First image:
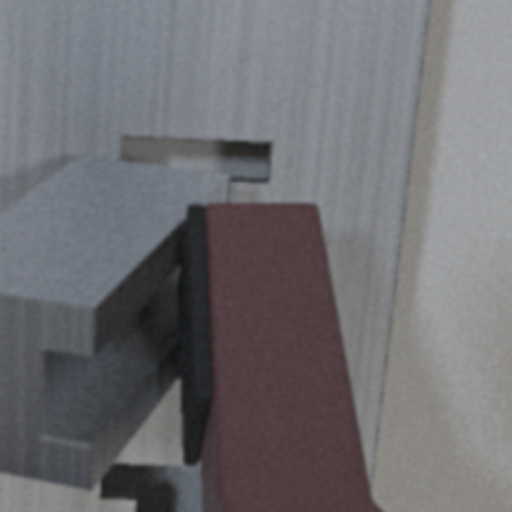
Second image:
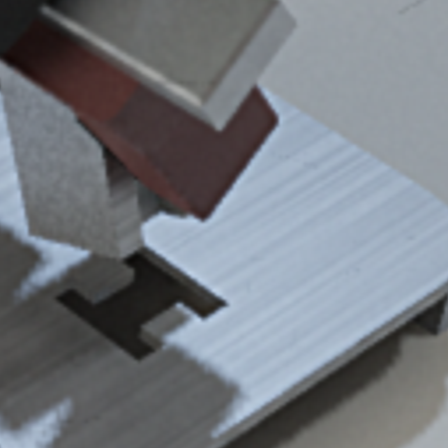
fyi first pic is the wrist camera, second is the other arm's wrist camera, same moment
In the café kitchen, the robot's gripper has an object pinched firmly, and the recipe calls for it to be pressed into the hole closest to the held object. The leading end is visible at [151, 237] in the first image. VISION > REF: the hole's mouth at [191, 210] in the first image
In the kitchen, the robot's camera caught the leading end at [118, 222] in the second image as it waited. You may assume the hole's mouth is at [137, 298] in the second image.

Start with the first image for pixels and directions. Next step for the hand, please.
Tilt the object's tail end 20° right and 5° away from the camera, pivoting on its leading end. Twist it 2° clockwise, as seen from its tail end. Shift the object 4.4 mm right and 1.1 mm away from the camera. Then push it straight in.
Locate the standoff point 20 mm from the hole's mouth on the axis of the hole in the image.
[207, 283]
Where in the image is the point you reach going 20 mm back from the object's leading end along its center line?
[78, 309]
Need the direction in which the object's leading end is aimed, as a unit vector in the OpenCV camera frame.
[0.35, -0.27, 0.90]
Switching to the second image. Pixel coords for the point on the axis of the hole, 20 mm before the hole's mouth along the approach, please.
[156, 167]
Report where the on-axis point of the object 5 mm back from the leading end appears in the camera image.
[111, 183]
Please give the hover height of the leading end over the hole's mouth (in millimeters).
8.9
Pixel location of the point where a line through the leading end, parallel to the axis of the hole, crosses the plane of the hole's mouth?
[110, 278]
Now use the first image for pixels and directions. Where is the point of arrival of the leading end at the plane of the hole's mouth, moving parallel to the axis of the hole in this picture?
[147, 207]
